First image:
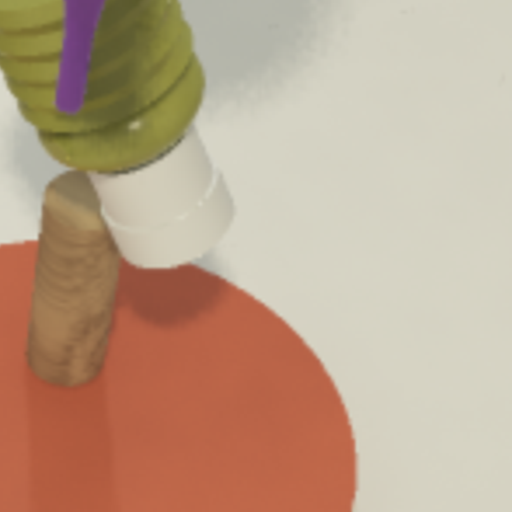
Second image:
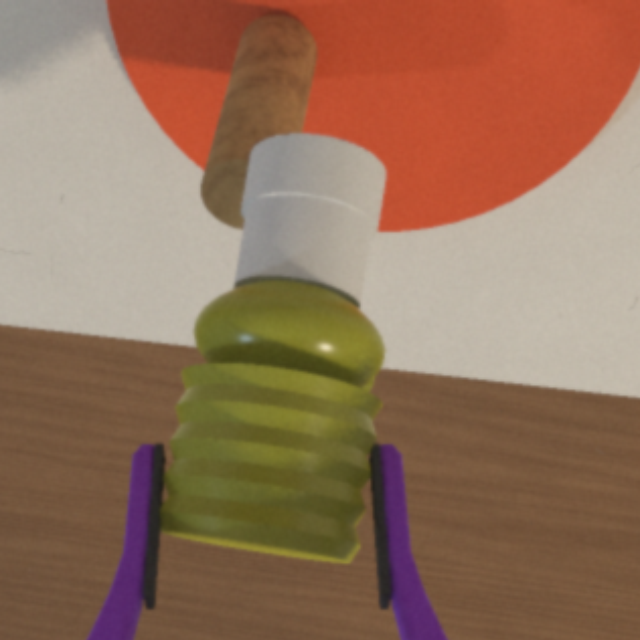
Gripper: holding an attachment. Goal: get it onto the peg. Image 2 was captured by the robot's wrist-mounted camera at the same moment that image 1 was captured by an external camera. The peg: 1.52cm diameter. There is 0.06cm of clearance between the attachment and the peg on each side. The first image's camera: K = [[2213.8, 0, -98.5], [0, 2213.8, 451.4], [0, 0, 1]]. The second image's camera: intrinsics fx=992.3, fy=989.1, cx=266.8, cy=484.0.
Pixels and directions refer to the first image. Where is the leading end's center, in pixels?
[176, 226]
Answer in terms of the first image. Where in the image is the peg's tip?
[87, 191]
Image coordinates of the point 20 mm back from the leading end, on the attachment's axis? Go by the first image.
[135, 138]
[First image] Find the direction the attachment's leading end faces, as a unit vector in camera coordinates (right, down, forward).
[0.41, 0.65, 0.64]
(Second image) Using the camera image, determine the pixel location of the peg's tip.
[242, 204]
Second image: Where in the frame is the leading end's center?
[318, 165]
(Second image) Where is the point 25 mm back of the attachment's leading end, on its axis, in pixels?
[292, 325]
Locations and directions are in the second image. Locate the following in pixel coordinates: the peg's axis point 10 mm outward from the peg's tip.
[232, 245]
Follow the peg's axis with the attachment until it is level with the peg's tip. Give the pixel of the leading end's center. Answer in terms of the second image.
[324, 132]
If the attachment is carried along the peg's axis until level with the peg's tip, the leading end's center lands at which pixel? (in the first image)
[170, 258]
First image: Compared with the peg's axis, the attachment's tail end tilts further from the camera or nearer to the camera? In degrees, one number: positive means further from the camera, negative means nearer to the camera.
2
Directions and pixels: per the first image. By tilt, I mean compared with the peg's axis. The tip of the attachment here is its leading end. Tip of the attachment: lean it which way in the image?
Left
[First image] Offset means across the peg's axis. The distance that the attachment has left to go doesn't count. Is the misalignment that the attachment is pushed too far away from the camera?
No
